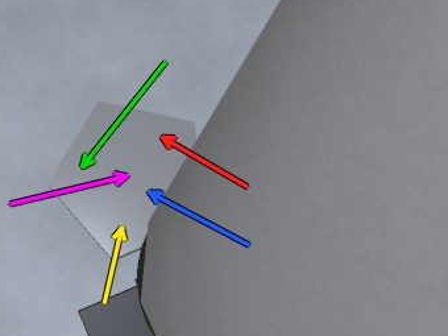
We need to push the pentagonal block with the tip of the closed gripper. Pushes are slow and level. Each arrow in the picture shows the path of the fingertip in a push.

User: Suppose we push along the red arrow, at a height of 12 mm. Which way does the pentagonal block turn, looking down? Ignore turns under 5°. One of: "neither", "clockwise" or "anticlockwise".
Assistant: anticlockwise
